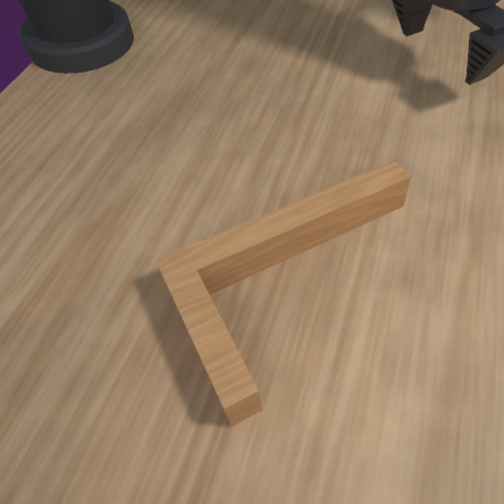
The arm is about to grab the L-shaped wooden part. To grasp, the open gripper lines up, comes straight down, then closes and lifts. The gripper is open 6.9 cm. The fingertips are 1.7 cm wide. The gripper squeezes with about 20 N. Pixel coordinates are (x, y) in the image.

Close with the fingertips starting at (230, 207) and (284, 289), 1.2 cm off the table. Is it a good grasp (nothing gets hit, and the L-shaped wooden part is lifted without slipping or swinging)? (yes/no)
yes
